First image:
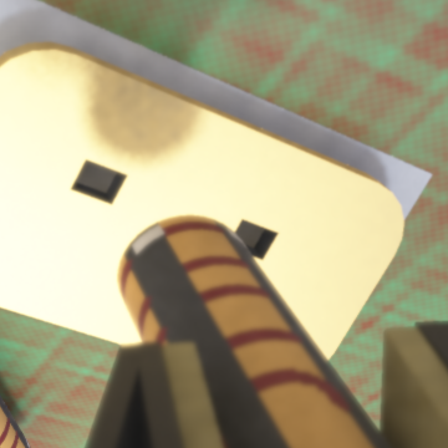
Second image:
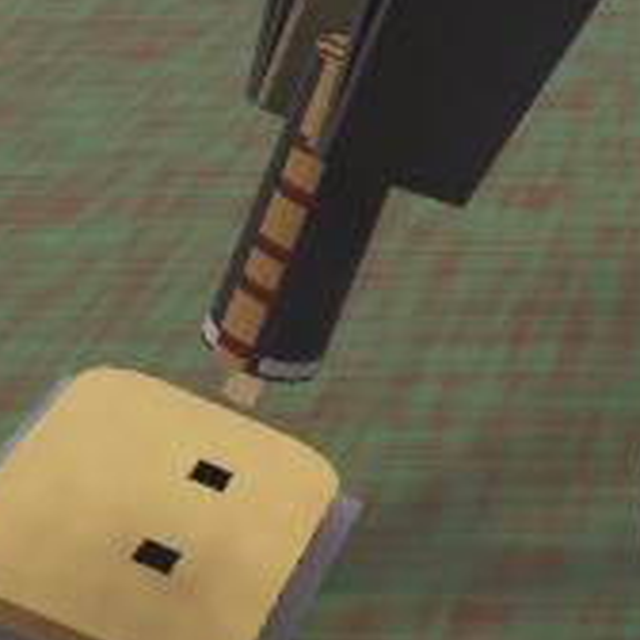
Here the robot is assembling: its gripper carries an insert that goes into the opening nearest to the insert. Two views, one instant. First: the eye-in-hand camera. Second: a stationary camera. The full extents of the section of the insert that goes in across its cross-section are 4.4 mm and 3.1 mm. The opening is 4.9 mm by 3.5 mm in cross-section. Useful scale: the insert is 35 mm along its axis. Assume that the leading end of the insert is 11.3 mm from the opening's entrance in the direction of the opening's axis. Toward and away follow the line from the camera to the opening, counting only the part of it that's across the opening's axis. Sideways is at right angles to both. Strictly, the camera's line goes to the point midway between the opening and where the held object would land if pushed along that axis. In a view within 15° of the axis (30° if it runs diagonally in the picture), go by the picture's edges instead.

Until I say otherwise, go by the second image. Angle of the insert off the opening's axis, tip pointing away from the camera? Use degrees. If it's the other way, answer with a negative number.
0
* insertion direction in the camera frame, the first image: [-0.22, -0.34, 0.91]
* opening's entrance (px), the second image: [210, 475]

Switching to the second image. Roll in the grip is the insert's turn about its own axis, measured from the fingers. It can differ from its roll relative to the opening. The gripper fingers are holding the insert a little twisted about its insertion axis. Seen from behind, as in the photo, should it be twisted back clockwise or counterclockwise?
Counterclockwise

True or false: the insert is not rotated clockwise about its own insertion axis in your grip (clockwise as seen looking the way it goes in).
False
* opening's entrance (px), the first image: [99, 182]
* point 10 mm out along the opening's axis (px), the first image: [122, 228]
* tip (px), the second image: [243, 393]
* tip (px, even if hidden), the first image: [168, 246]
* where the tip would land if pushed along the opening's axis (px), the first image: [137, 193]
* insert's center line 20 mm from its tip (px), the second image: [317, 207]
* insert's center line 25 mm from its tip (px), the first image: [273, 426]

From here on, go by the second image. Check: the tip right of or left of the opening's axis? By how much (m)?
left, 0.0001 m
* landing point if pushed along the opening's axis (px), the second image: [202, 494]

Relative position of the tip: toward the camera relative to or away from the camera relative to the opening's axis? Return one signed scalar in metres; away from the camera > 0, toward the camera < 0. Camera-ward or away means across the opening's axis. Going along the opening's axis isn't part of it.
-0.0044

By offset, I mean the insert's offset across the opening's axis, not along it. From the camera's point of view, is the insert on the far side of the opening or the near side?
The near side
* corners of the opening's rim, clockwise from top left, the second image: [200, 459], [233, 473], [221, 492], [187, 477]
